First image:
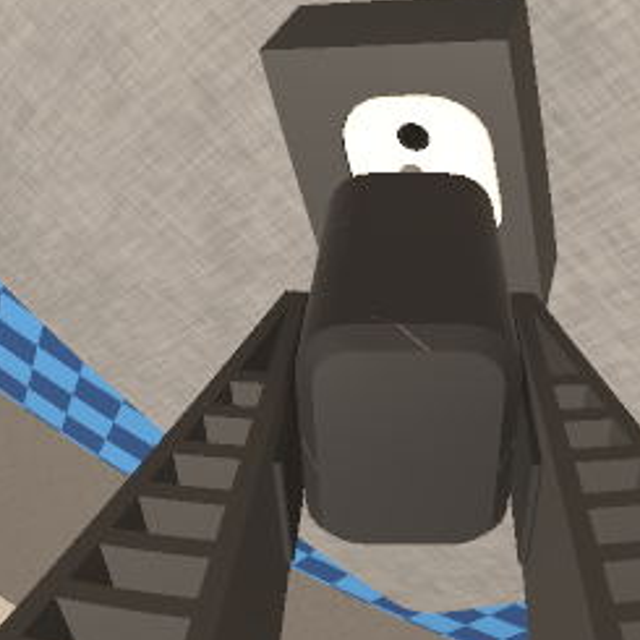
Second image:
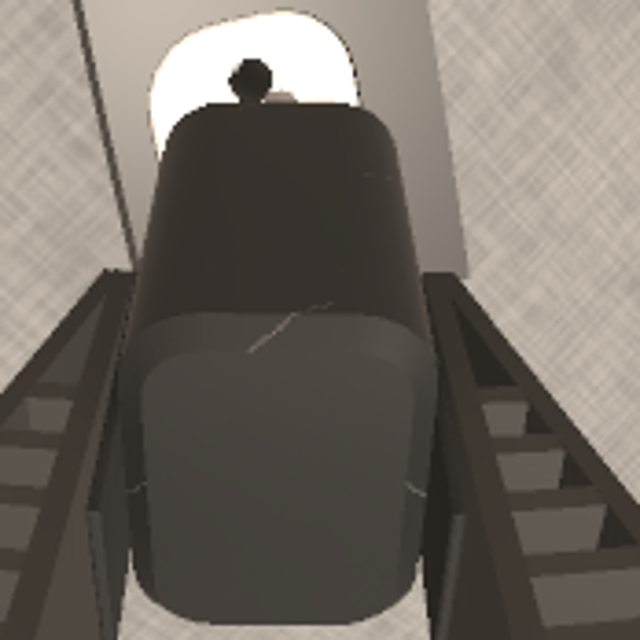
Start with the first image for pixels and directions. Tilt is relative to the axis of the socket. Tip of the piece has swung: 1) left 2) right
1

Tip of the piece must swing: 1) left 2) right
2

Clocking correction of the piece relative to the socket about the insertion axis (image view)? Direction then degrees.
CCW 9.5 deg

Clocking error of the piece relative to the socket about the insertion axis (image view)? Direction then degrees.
CW 9.5 deg

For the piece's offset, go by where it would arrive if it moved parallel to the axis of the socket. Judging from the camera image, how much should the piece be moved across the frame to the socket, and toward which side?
1 mm toward the left

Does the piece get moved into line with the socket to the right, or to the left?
left

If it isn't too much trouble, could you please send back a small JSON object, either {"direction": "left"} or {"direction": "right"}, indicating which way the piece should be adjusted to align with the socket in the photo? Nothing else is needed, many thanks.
{"direction": "left"}

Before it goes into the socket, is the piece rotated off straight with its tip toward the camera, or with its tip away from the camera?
It's rotated with its tip away from the camera.
